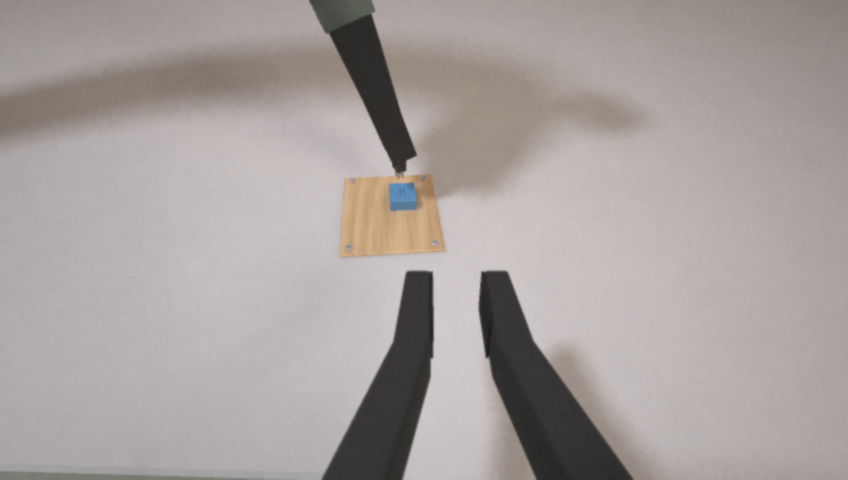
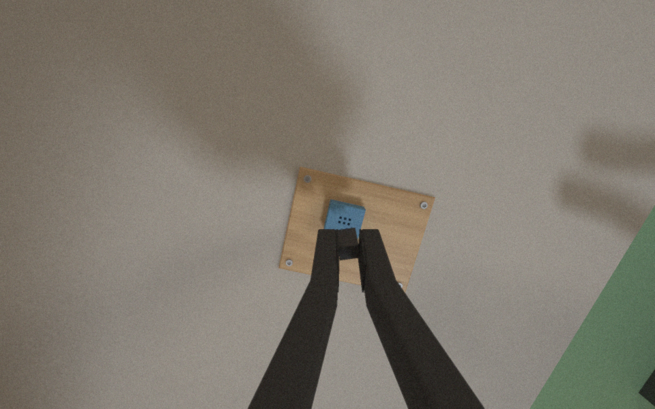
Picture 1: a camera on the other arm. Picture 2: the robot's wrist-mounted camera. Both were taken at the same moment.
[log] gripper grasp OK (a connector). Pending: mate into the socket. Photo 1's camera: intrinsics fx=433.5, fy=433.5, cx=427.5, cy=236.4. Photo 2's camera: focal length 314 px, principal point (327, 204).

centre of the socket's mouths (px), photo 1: (402, 191)
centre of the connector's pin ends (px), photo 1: (399, 177)
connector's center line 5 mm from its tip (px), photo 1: (399, 170)
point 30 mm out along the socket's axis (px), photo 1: (401, 151)
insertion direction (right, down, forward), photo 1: [-0.02, 0.73, 0.68]
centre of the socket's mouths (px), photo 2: (344, 220)
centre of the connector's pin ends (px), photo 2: (346, 230)
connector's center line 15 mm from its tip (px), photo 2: (347, 240)
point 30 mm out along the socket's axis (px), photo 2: (348, 239)
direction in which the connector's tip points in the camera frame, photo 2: [0.03, -0.22, 0.97]
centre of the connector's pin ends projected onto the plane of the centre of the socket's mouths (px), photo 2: (345, 224)
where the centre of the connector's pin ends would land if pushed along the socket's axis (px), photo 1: (399, 192)
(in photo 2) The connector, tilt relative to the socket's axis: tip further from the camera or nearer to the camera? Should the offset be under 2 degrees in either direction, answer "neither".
neither
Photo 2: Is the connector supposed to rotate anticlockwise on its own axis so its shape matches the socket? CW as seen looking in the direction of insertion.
no
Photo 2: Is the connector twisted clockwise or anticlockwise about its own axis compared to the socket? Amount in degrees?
22 degrees anticlockwise
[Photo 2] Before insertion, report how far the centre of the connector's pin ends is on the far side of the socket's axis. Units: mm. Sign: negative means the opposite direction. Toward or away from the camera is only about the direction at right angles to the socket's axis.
1.8
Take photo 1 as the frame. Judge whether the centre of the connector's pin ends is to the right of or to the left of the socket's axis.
left
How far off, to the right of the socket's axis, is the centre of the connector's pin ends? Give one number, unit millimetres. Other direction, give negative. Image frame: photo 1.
-1.5
